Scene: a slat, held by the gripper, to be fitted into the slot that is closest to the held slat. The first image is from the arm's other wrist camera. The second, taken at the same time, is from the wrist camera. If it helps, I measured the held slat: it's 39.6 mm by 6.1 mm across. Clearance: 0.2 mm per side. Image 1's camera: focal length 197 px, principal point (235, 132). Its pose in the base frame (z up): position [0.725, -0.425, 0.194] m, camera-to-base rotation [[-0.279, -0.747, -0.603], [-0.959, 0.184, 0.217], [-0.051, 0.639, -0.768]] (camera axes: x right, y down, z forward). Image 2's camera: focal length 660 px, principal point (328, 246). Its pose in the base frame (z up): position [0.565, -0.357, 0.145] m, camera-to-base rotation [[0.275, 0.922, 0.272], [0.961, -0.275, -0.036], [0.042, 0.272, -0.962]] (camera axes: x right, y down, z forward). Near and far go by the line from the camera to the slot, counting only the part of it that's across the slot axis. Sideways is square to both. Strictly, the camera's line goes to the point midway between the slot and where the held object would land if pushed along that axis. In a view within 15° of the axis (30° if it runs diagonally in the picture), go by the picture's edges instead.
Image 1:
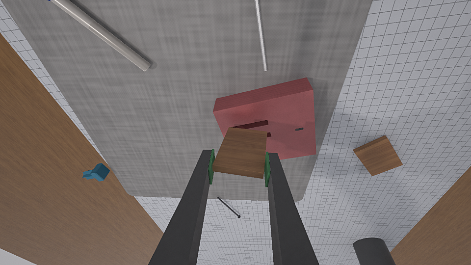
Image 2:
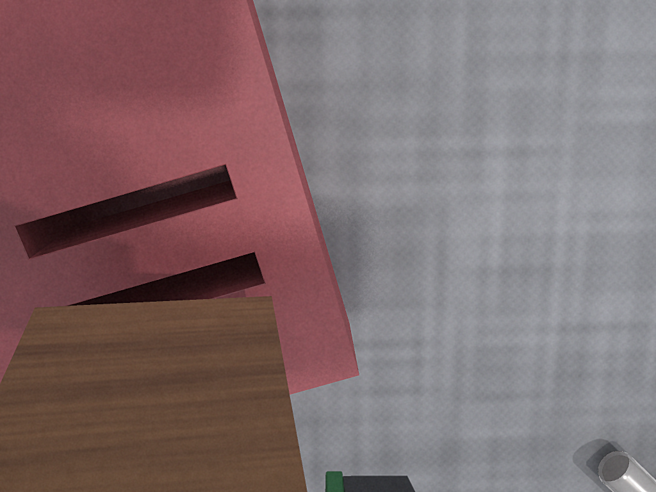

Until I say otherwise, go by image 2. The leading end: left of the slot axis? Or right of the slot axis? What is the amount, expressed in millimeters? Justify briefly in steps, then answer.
Leading end at (158, 316), slot at (158, 297)
Gap along the axis ≈ 9.6 mm
Pushed straight in, it lands at (168, 297)
Its miss has a component of 9.0 px right
Scale that way ≈ 5.39 px/mm
Offset = 9.0 / 5.39 = 1.7 mm
So: right, 1.7 mm
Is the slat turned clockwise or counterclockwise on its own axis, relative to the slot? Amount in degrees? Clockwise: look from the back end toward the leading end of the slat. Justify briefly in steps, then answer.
Across its leading end, its midline runs from (37, 322) to (271, 310)
Matched to the slot, that would run from (48, 351) to (266, 281)
So it's rolled about 17° clockwise
So: clockwise, 17°
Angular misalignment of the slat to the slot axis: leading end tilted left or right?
left
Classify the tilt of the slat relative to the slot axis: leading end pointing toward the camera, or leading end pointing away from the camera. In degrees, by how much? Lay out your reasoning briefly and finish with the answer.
Leading end at (158, 316)
30 mm back along its center line: (143, 431)
If it were straight, that would be at (110, 401)
The difference has a component of 15.4 px away from the camera
At about 6.77 px/mm, that's 15.4 / 6.77 = 2.3 mm
Its back end leans asin(2.3 / 30) = 4° that way, so its leading end points toward the camera
So: toward, 4°
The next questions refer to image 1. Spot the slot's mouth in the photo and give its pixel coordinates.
(249, 126)
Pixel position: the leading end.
(247, 131)
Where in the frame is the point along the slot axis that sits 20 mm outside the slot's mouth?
(249, 138)
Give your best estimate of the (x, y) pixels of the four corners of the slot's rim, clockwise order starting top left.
(230, 127), (267, 120), (268, 124), (232, 131)
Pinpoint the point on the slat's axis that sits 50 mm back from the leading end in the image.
(240, 161)
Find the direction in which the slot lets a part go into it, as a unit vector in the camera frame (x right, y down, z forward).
[0.05, -0.64, 0.77]
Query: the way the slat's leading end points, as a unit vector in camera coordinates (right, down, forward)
[0.18, -0.49, 0.85]
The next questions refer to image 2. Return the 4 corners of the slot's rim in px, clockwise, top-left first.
(51, 310), (254, 252), (264, 283), (64, 340)
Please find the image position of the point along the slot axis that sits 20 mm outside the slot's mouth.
(132, 340)
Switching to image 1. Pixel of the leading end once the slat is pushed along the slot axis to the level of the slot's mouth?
(247, 125)
